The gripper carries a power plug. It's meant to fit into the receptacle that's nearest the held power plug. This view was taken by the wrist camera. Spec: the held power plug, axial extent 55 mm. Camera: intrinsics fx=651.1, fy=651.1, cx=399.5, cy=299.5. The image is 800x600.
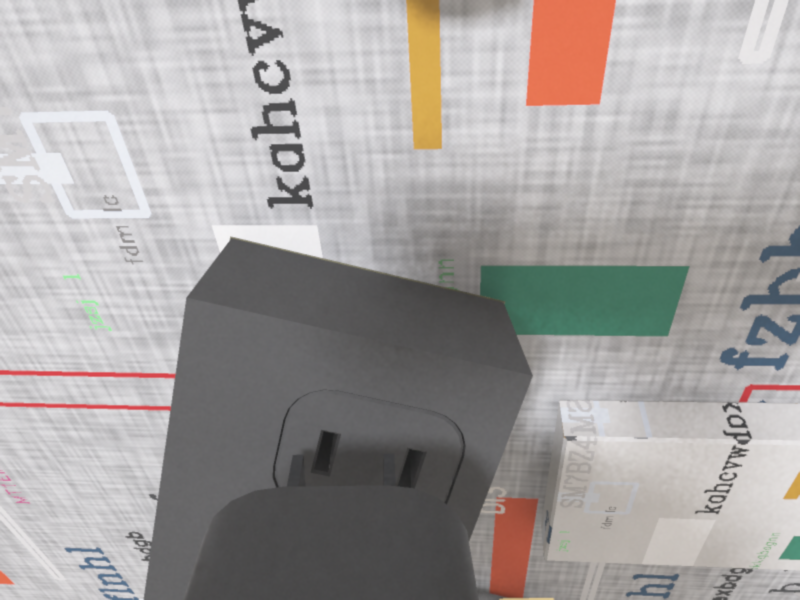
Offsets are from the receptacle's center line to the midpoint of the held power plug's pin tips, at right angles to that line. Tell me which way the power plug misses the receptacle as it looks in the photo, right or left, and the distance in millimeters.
Left, 3 millimeters
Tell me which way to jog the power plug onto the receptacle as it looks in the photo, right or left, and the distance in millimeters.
Right, 3 millimeters
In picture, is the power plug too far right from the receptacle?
No
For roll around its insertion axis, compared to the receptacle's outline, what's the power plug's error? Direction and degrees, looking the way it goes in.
Counterclockwise 14°
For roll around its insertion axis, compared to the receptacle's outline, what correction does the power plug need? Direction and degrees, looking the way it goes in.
Clockwise 14°
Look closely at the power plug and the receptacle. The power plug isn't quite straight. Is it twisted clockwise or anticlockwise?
anticlockwise
